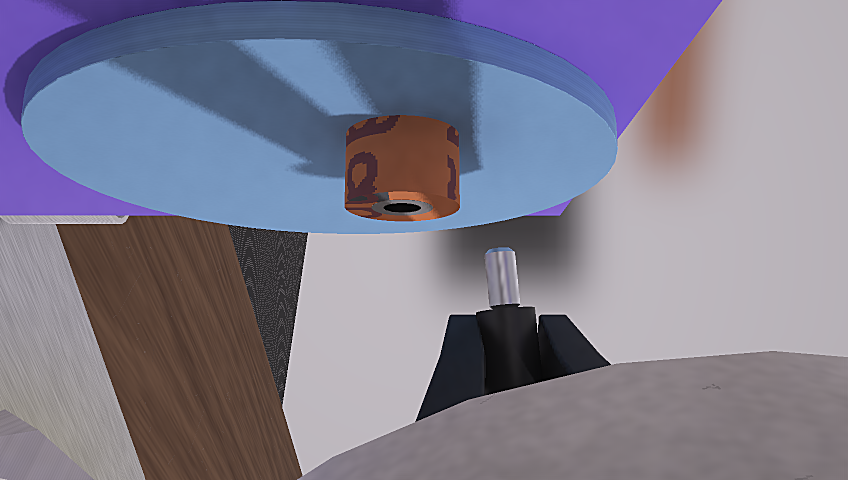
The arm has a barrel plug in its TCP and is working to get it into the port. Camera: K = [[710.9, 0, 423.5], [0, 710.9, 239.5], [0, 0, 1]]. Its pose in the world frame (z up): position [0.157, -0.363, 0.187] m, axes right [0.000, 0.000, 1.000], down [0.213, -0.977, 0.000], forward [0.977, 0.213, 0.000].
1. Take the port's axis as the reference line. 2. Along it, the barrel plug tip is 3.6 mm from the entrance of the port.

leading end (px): [499, 249]
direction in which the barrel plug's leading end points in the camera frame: [-0.08, -0.98, 0.18]

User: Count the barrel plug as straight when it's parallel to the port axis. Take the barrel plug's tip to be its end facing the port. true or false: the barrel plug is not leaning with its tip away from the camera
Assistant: true

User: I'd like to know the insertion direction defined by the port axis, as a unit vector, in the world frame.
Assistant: [0.00, 1.00, 0.00]
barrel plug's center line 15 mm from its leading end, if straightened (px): [501, 332]

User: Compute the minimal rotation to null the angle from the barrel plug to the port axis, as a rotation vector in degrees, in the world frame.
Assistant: [5, 0, -2]
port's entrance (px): [402, 207]
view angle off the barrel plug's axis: 81°
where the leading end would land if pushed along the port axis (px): [498, 230]

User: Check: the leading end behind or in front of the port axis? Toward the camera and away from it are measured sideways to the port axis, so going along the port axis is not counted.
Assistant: behind

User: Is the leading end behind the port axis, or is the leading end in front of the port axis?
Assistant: behind

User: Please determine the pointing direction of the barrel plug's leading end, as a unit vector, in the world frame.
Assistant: [-0.04, 1.00, -0.08]
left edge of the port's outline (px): [383, 207]

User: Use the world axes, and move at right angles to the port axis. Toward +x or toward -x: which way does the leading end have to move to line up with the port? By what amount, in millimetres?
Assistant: 15.7 mm -x

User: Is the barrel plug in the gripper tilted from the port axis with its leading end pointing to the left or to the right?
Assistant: left
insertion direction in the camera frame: [0.00, -0.98, 0.21]
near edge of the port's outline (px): [400, 202]
